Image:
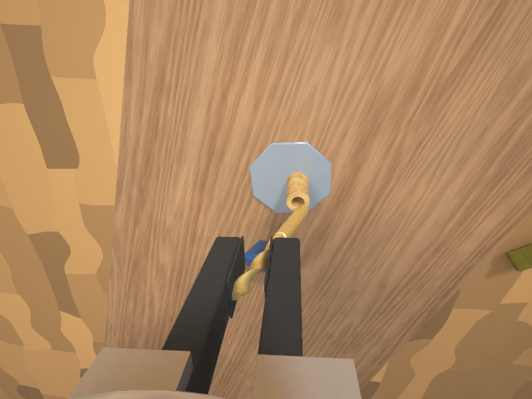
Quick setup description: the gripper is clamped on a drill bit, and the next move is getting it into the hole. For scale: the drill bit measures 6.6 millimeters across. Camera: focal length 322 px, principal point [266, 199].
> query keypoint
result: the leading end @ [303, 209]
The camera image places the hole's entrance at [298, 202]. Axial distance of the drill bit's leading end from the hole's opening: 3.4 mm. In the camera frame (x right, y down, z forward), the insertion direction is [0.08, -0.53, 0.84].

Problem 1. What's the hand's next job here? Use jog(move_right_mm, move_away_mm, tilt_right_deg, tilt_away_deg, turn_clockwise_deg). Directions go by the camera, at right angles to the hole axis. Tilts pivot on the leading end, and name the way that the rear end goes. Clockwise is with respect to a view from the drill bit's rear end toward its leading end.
jog(-2.8, -2.6, 18, 12, 0)

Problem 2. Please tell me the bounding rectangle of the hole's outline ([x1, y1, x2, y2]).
[291, 197, 304, 207]

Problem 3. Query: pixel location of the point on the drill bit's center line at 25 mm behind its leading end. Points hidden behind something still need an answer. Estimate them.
[288, 227]

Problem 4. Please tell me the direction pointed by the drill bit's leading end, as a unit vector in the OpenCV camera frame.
[0.39, -0.34, 0.86]

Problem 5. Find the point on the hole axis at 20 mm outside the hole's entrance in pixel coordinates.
[298, 223]

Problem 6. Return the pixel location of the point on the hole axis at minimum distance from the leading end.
[298, 205]

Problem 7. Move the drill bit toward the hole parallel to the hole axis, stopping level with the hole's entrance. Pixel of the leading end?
[302, 206]
